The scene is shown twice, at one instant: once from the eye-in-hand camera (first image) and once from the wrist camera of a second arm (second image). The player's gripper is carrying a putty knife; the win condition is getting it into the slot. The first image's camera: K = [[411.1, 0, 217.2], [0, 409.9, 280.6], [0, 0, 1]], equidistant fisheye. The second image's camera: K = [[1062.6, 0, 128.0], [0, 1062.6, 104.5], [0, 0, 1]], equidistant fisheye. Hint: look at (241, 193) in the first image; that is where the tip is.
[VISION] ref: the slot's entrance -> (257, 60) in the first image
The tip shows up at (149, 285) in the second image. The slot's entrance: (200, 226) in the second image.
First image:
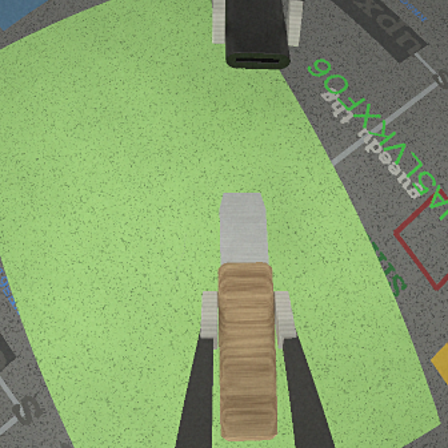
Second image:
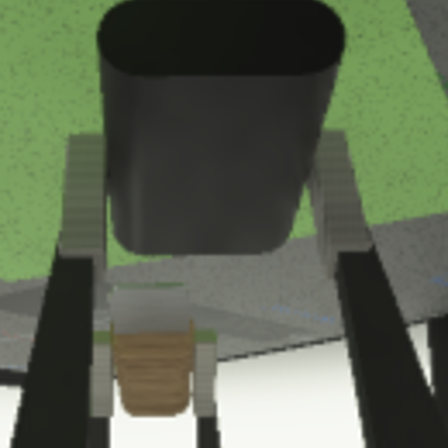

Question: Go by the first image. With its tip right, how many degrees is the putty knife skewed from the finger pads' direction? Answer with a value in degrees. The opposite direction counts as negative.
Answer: -1
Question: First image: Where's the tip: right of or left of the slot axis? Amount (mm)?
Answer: Left, 10.0 mm
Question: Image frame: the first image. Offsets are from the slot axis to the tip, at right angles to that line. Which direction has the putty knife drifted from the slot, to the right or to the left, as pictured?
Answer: It has drifted to the left.
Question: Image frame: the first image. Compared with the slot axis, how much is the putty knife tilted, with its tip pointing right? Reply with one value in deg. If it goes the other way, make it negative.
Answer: -1
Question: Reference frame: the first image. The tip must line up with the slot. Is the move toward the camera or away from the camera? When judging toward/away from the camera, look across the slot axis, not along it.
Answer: Toward
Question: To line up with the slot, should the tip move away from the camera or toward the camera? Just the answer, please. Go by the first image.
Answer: Toward
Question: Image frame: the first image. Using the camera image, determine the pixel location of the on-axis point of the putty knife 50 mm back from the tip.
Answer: (245, 304)
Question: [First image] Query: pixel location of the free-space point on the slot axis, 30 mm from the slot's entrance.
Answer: (260, 107)
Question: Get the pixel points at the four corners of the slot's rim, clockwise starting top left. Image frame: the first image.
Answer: (236, 58), (279, 59), (278, 63), (236, 61)
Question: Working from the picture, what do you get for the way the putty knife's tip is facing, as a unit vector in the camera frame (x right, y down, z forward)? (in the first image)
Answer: [-0.02, -0.97, 0.23]
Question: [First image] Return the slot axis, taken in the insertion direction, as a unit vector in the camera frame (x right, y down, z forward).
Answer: [0.00, -0.98, 0.22]
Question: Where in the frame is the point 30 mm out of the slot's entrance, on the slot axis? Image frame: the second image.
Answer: (194, 285)
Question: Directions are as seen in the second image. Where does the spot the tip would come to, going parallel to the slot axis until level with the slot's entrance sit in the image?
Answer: (149, 155)
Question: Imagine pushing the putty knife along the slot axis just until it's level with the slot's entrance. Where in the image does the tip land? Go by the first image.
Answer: (238, 78)
